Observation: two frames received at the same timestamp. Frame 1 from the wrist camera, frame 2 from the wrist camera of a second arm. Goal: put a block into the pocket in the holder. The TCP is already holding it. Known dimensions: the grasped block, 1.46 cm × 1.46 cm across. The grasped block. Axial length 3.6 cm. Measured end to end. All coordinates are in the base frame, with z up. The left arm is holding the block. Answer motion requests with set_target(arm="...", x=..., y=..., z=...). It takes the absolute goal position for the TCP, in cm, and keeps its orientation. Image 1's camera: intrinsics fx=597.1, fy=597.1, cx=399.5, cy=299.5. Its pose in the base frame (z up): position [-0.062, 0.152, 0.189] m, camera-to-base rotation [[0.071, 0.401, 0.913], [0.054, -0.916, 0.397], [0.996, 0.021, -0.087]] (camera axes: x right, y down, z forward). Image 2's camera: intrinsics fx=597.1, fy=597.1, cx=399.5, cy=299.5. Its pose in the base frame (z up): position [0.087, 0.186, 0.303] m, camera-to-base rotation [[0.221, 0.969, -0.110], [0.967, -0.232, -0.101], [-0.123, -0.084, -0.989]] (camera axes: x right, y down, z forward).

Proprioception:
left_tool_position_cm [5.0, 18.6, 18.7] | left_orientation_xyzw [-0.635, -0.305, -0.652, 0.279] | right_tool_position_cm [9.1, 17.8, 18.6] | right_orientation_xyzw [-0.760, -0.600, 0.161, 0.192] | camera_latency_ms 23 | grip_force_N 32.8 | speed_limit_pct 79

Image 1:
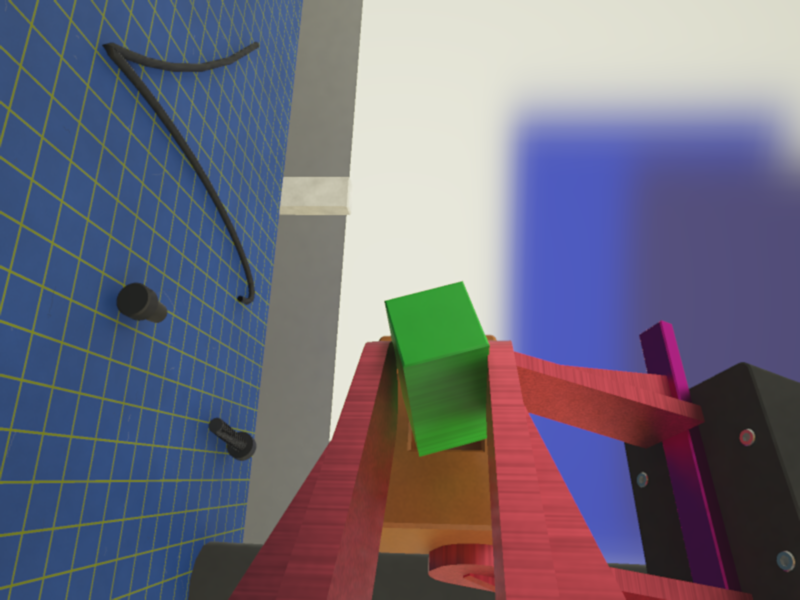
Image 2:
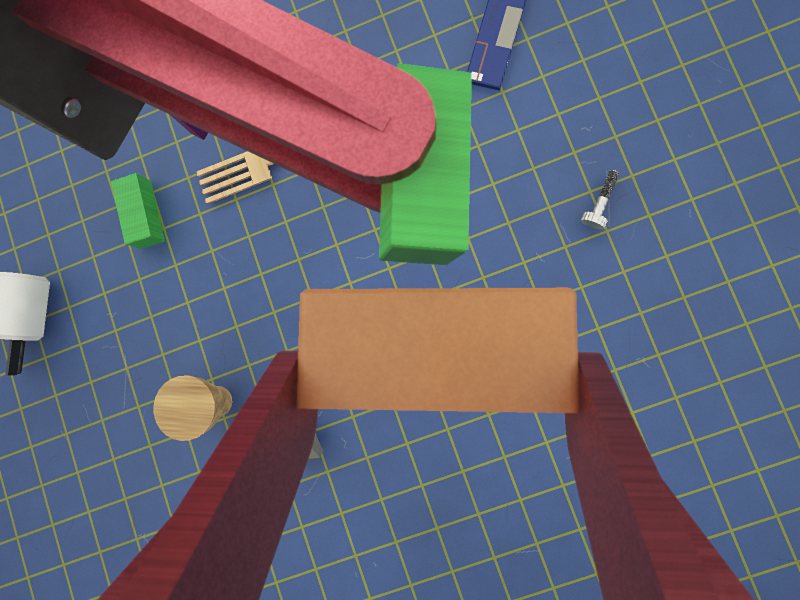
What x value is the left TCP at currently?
5.0 cm
